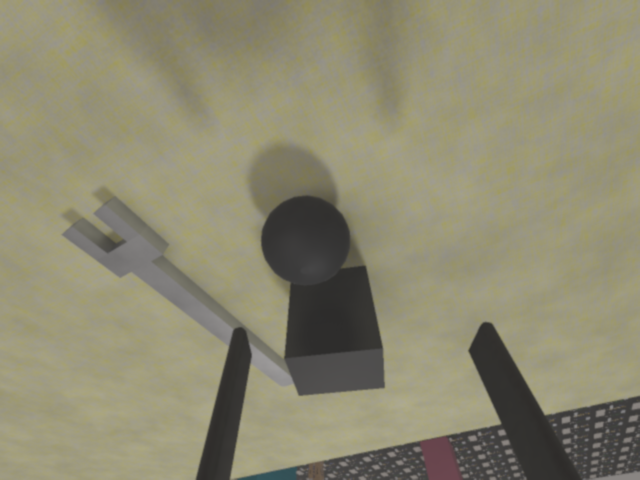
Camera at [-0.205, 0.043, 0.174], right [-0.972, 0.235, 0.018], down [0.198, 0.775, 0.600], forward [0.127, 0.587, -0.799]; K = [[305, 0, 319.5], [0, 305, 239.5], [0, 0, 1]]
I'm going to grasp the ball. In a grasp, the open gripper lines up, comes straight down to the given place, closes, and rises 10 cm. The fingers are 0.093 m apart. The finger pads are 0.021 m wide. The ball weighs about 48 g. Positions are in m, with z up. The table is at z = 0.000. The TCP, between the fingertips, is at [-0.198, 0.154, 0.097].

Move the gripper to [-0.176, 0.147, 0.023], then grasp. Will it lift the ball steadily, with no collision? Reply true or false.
true
